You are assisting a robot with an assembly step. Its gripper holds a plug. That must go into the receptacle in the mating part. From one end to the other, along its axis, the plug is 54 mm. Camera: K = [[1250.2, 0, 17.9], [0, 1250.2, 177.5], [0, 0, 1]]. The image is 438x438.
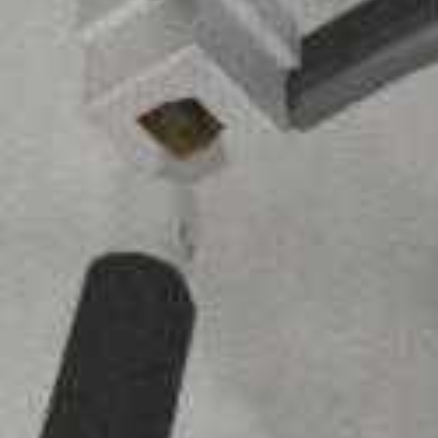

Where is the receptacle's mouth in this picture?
(182, 126)
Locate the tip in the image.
(164, 199)
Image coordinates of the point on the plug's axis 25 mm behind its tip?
(116, 396)
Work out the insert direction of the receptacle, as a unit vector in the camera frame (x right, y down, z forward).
[0.13, -0.71, 0.69]
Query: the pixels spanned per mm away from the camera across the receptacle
6.1
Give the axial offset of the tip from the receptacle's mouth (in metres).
0.0149 m
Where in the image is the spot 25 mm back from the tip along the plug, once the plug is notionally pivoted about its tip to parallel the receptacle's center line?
(152, 387)
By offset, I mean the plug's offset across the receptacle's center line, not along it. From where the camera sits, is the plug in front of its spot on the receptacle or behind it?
in front
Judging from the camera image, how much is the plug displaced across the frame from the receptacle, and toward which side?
1.5 mm toward the left
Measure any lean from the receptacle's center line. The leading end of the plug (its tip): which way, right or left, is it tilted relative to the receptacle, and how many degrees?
Right, 8°
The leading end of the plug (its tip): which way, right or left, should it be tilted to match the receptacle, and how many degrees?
Left, 8°
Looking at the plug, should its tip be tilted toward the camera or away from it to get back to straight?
away
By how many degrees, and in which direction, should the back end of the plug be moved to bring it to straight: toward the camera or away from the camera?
6°, toward the camera
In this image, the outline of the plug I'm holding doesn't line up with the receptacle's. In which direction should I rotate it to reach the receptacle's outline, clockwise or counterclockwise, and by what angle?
Counterclockwise, 24°.
